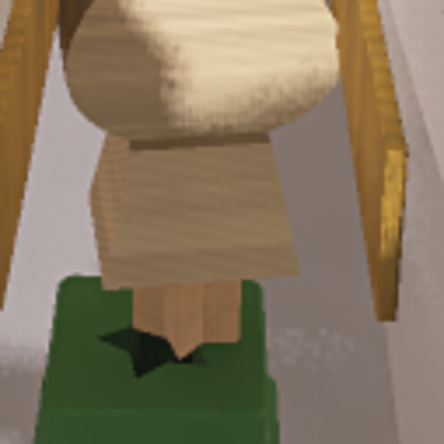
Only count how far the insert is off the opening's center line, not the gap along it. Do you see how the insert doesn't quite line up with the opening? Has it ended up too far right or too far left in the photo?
It's ended up too far right.
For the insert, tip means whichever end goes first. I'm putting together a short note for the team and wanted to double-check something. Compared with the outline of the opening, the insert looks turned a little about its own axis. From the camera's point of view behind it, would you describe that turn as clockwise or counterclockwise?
Counterclockwise
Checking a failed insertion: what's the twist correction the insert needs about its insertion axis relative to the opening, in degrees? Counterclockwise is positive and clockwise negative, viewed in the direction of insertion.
-9°
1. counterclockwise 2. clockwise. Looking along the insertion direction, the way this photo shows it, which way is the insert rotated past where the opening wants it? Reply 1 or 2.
1
